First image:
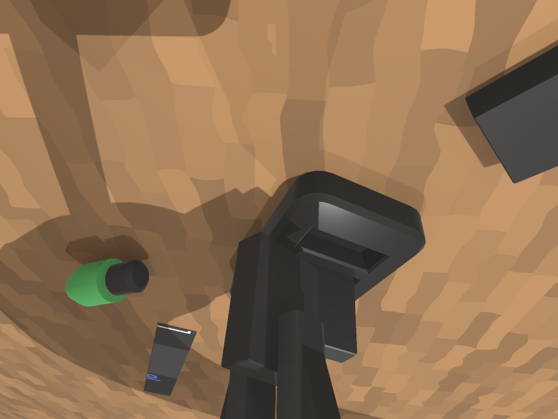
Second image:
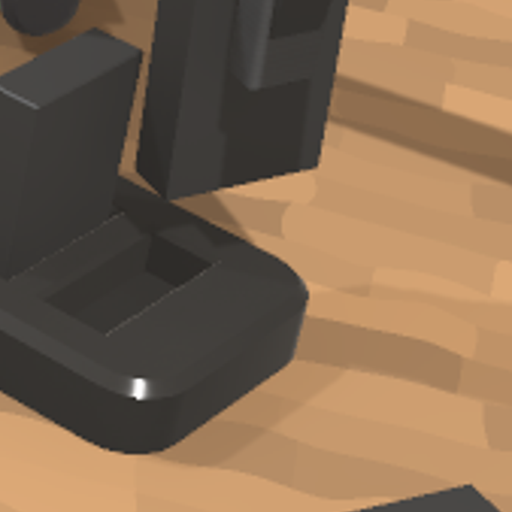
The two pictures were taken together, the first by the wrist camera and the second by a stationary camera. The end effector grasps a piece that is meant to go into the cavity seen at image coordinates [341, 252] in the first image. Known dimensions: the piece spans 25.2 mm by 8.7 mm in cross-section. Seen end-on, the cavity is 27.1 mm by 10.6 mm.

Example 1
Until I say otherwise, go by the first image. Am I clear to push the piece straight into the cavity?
No. Tilt the piece's back end 3 deg left and 3 deg closer to the camera, pivoting on its leading end. Twist it 25 deg counterclockwise, as seen from its back end. Move the piece 19 mm right and 9 mm farther from the camera. Then guide it straight in.
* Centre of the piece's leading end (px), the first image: (280,255)
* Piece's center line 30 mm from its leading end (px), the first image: (274,361)
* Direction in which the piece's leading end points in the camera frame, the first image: [0.05, -0.77, 0.63]
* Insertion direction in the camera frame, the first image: [0.10, -0.73, 0.67]
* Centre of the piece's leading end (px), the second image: (226,170)
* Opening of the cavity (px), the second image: (130,277)
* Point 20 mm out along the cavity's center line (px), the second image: (156,155)
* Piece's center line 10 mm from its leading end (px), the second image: (235,110)
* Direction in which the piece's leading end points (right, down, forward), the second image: [-0.05, 0.83, 0.56]
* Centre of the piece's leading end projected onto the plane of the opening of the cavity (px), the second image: (213,226)
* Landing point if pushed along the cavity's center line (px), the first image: (283,230)
